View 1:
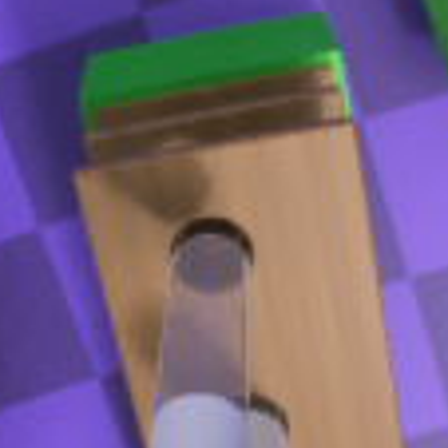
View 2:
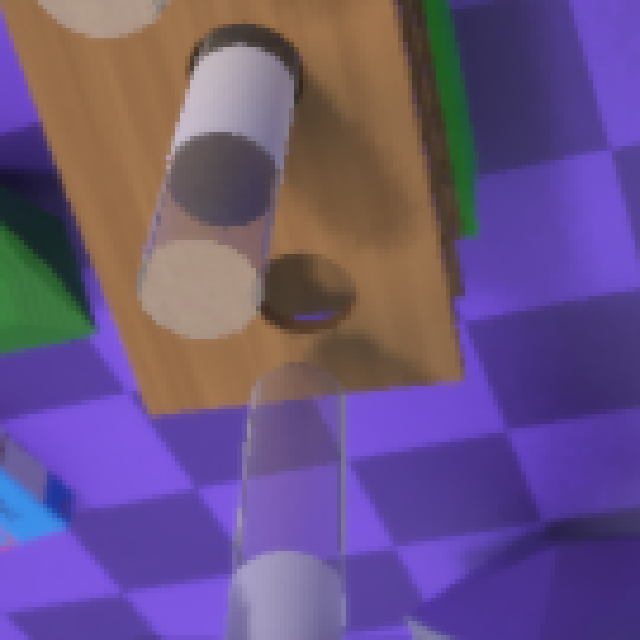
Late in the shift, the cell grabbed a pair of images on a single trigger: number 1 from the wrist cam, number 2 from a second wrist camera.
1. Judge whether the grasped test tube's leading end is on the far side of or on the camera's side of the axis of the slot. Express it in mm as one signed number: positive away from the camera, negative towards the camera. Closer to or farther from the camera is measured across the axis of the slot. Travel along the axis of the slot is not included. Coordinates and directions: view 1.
-3.8
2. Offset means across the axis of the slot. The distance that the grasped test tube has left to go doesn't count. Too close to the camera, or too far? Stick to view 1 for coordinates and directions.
Too close.
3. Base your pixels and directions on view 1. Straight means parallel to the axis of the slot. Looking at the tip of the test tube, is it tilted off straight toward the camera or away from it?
Toward
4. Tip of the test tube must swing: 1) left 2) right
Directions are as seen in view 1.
1
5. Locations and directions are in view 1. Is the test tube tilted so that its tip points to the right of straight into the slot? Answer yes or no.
yes
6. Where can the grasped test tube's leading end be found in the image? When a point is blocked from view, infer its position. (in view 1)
[210, 264]
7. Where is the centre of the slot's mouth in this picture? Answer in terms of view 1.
[211, 256]
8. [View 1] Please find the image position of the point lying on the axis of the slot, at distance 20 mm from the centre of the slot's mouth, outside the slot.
[213, 325]
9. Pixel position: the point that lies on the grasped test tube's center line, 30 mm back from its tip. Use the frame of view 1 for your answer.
[200, 431]
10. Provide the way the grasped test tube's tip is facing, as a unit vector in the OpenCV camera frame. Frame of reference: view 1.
[0.00, -0.62, 0.78]
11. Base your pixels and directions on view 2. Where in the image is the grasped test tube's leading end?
[298, 398]
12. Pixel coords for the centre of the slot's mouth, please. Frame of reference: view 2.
[303, 295]
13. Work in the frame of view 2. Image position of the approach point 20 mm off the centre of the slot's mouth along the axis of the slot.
[288, 427]
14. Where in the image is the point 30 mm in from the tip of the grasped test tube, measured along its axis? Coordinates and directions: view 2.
[286, 595]
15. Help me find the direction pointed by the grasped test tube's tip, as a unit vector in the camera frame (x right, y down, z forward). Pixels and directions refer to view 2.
[0.00, -0.62, 0.78]
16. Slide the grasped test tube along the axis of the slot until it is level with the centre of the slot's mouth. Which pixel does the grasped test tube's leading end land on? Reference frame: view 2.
[306, 325]
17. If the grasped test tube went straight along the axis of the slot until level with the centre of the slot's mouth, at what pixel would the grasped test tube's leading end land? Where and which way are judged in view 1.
[209, 228]
